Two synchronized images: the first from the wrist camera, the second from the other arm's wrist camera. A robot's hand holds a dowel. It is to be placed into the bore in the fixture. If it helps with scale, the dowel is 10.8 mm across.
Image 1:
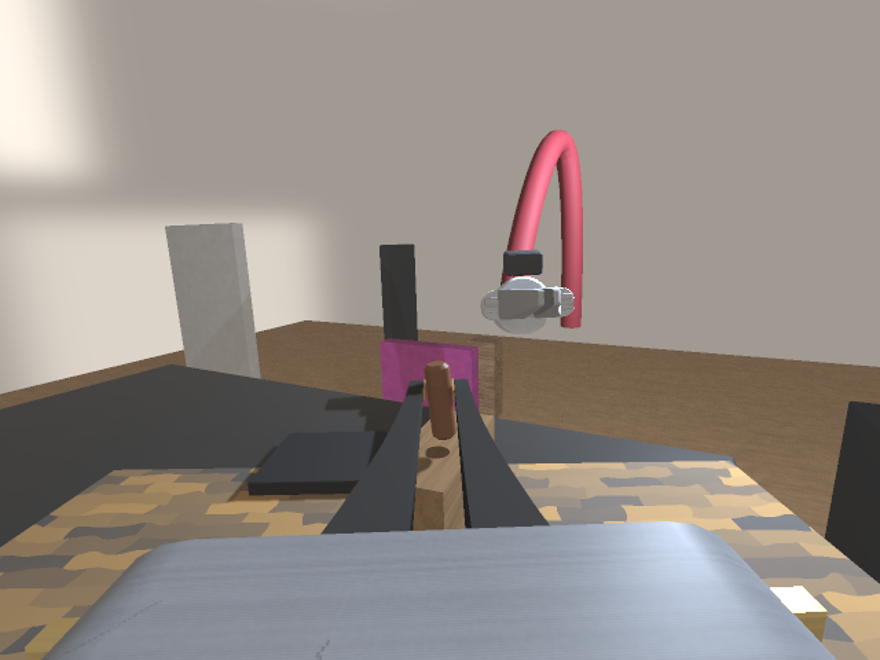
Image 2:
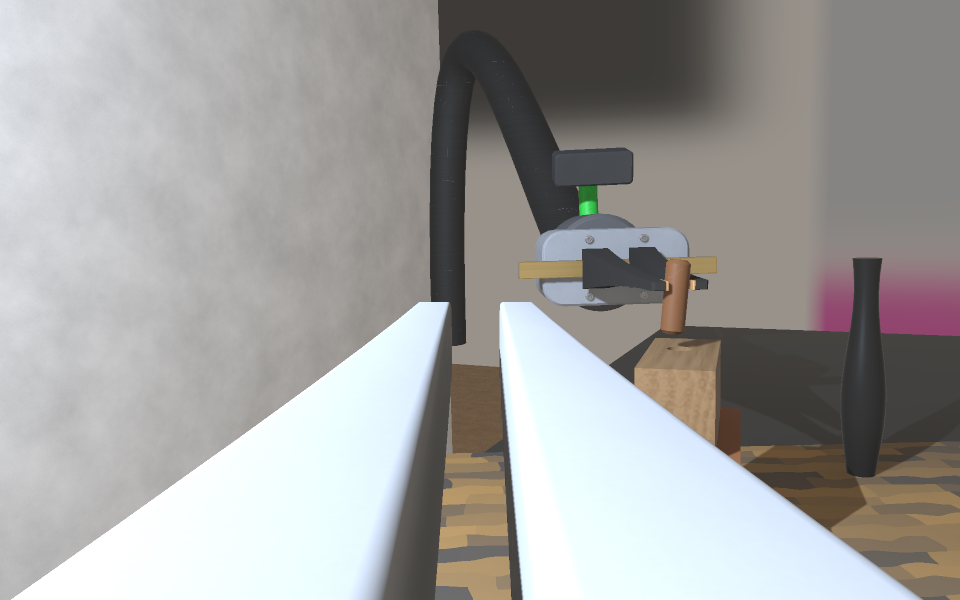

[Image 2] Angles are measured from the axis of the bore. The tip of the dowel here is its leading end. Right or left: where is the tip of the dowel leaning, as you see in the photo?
left
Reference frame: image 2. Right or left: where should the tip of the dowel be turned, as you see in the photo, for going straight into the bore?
right
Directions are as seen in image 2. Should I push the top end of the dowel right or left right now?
Left
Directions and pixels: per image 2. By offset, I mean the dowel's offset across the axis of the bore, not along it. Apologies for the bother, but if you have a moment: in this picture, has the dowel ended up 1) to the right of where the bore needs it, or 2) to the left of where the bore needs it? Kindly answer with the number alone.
2
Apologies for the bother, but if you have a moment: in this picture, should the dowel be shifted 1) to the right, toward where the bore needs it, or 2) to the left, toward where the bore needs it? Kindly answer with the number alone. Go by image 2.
1
